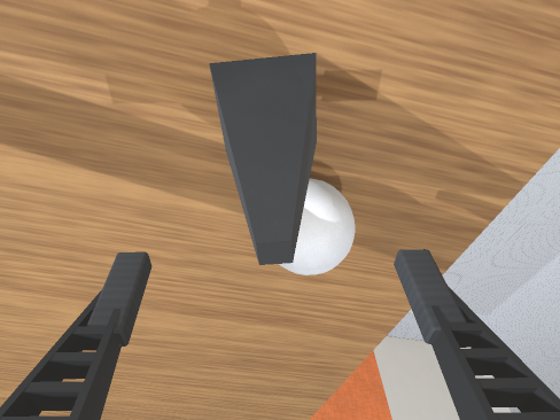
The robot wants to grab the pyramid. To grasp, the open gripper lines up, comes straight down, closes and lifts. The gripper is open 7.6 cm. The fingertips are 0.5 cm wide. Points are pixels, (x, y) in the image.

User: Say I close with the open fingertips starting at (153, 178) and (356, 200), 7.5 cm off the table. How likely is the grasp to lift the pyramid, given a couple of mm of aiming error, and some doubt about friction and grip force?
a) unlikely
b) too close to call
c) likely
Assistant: c
